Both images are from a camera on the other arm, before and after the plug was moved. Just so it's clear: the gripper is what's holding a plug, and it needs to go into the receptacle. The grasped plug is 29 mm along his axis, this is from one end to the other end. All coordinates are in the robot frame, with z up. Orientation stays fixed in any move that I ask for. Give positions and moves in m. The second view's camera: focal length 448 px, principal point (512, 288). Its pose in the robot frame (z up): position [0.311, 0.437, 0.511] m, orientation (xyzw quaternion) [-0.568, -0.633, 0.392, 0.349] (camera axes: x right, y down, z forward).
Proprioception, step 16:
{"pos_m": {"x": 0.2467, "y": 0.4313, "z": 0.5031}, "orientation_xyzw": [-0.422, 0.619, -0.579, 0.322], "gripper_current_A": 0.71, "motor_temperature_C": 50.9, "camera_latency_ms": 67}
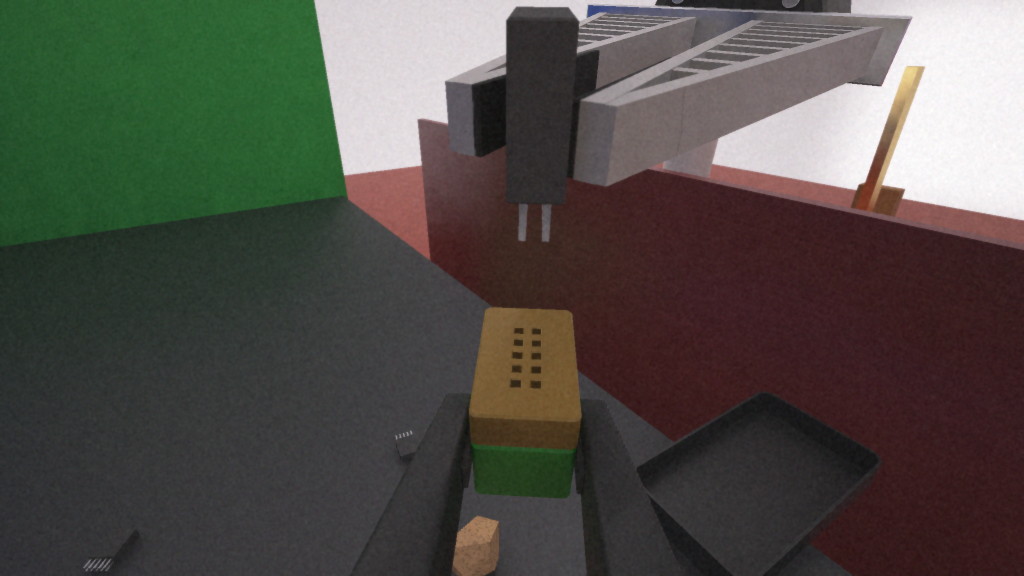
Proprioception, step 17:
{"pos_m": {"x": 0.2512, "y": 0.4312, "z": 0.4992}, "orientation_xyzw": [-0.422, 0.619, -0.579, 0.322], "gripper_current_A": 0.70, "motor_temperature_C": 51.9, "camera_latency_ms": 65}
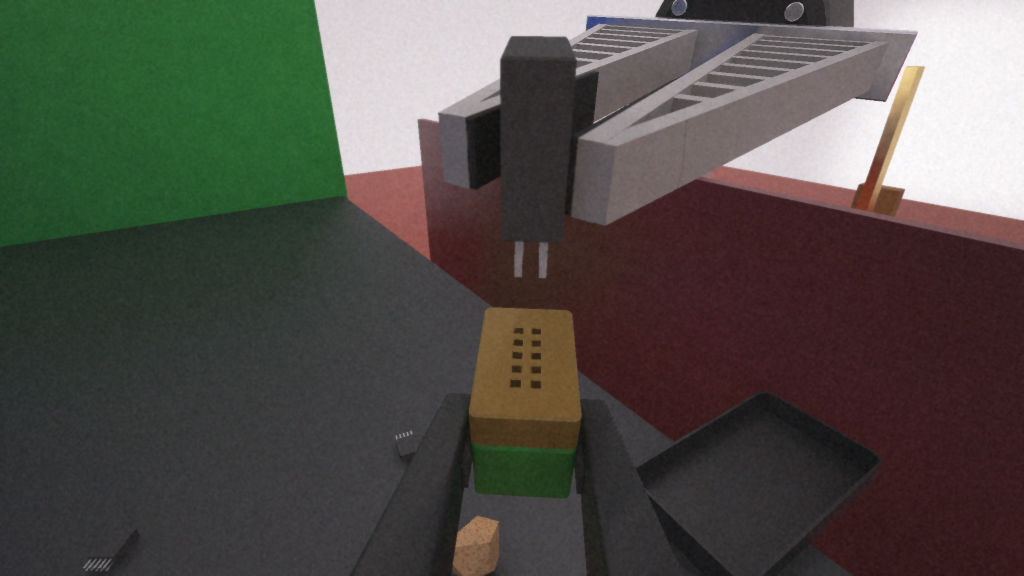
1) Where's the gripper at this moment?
{"x": 0.2512, "y": 0.4312, "z": 0.4992}
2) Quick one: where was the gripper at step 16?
{"x": 0.2467, "y": 0.4313, "z": 0.5031}
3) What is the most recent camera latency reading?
65 ms
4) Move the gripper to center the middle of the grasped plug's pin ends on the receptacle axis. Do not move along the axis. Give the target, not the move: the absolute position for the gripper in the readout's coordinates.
{"x": 0.2514, "y": 0.4311, "z": 0.4992}
